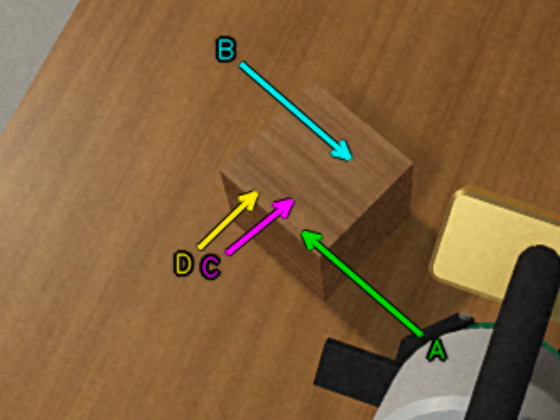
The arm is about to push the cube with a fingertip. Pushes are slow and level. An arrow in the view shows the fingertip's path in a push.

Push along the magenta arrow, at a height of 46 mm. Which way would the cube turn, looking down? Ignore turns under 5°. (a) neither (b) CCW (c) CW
a
